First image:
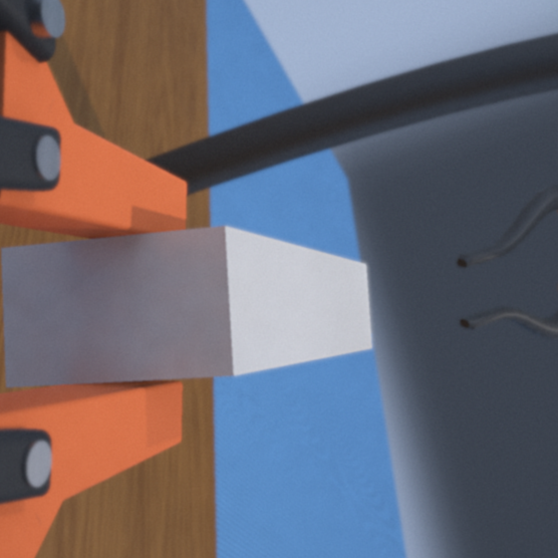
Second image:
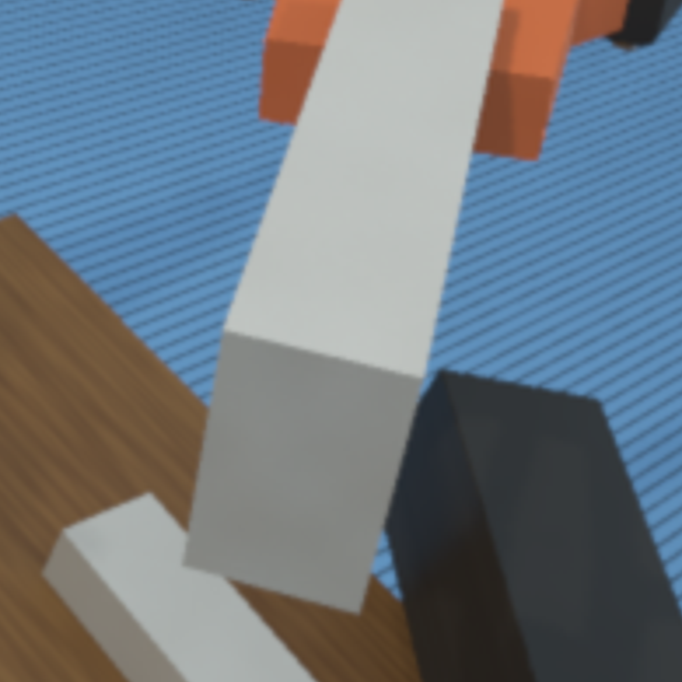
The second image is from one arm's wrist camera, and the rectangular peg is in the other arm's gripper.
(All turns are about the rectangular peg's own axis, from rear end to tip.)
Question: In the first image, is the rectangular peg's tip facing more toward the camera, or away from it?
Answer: Away
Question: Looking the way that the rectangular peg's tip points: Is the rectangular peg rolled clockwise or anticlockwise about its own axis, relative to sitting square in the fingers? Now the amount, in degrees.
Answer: Anticlockwise, 4°
